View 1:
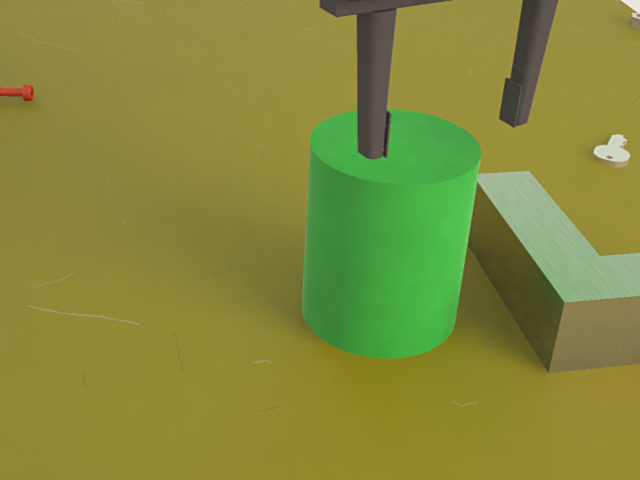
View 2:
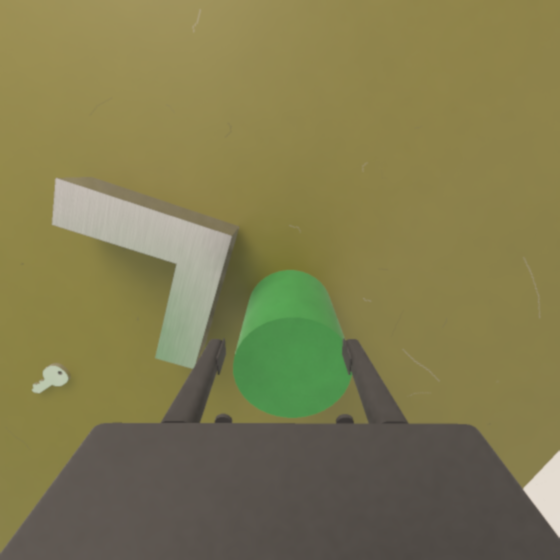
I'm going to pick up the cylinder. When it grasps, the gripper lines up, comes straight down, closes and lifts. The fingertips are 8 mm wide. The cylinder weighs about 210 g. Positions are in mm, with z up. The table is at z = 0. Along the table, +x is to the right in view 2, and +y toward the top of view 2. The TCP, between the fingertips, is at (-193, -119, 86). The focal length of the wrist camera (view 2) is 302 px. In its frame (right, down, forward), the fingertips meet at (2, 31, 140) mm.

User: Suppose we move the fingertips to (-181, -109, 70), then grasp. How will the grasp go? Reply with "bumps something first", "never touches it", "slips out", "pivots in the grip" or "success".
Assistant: slips out

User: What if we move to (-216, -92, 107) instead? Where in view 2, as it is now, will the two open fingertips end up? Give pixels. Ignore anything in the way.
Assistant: (149, 315) and (295, 315)

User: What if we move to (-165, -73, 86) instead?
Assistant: (288, 251) and (419, 250)

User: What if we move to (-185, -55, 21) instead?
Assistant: (253, 194) and (343, 194)

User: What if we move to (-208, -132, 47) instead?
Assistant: (214, 329) and (304, 329)
